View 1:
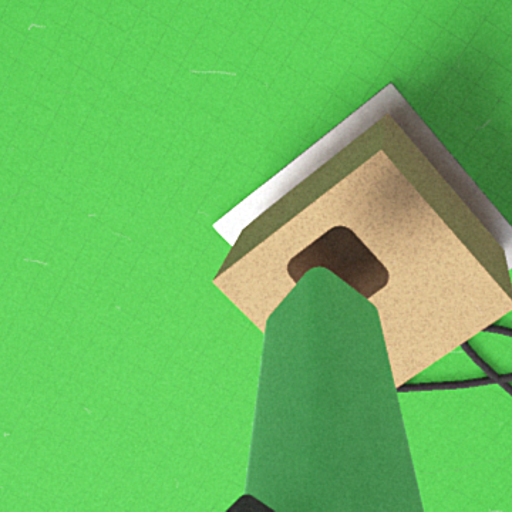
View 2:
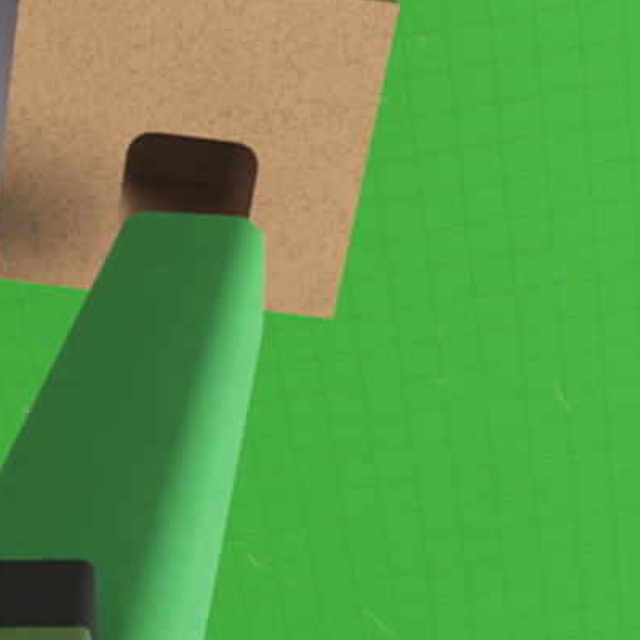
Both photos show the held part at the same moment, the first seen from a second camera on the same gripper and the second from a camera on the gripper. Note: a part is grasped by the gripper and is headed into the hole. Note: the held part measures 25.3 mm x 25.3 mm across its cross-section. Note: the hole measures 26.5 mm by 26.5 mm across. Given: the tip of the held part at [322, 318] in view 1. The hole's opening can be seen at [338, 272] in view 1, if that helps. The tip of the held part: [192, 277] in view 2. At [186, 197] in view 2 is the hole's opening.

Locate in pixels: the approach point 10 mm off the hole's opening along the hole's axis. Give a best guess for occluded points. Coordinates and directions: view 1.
[334, 287]
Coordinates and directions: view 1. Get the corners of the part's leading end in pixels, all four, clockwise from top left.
[316, 264], [379, 312], [327, 370], [264, 325]
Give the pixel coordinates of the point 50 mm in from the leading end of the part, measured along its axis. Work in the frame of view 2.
[139, 438]
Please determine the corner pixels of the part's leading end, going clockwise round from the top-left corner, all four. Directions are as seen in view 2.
[127, 214], [257, 220], [257, 339], [131, 330]
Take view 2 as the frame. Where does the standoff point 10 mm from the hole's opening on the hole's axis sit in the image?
[188, 219]
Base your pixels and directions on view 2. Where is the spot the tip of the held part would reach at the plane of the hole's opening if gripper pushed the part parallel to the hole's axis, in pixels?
[186, 204]
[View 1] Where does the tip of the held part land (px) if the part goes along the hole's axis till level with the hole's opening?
[334, 269]
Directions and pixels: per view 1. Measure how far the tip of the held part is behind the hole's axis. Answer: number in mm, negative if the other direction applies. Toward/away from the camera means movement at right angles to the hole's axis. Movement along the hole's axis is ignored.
-1
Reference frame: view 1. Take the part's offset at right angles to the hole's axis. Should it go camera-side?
No.
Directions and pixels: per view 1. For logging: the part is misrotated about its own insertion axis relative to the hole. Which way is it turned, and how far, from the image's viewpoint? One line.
counterclockwise 9 degrees
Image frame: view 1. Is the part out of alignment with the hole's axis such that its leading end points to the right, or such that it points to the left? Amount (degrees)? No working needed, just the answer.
left, 7°
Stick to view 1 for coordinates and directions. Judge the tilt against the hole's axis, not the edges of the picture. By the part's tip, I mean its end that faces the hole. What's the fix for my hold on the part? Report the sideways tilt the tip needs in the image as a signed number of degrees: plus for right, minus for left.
7°
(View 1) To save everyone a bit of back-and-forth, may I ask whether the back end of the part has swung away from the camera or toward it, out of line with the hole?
Toward
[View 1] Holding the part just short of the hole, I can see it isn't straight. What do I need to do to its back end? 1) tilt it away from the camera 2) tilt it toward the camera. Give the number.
1
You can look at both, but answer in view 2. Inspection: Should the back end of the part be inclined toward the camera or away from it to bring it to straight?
The back end should be inclined 3° away from the camera.
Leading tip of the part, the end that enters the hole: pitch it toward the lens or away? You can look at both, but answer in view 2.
Toward the lens
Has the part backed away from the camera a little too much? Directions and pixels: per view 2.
Yes
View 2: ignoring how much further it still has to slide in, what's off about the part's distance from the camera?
it's too far
